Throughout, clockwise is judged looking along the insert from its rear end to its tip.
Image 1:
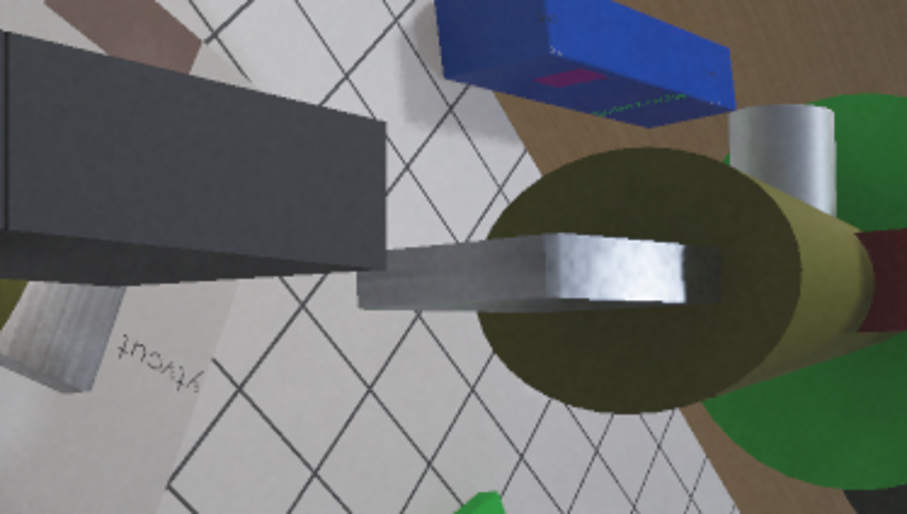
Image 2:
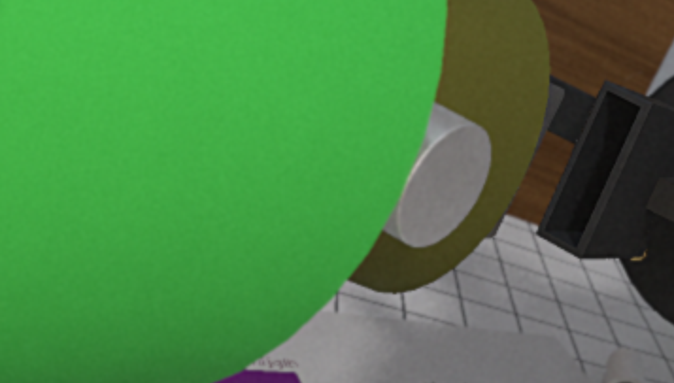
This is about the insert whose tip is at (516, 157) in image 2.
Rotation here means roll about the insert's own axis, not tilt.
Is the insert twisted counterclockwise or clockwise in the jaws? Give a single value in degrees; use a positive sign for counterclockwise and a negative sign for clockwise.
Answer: -26

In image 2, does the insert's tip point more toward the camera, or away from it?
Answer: away

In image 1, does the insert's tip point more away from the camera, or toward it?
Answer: toward
